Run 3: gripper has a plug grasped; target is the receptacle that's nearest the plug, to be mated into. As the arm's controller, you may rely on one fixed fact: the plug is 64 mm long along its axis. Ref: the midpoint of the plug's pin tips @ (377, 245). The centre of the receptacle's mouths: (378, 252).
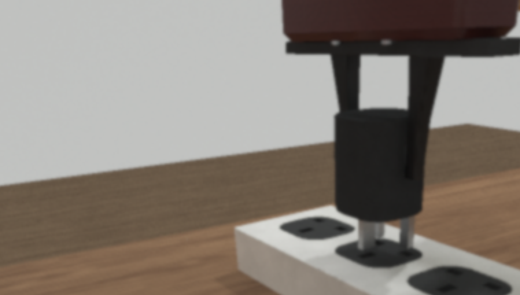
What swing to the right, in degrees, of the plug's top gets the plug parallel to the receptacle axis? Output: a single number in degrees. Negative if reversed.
0

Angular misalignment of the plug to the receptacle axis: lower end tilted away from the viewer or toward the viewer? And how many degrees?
0°

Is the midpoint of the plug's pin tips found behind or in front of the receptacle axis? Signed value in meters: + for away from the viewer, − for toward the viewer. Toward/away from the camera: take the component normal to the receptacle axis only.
-0.0001

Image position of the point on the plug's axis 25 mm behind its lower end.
(378, 196)

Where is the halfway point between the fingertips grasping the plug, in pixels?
(380, 170)

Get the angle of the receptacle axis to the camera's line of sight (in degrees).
70

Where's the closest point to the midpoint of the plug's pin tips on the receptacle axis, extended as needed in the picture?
(378, 245)

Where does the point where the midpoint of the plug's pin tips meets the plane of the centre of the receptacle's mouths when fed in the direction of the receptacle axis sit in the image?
(377, 252)
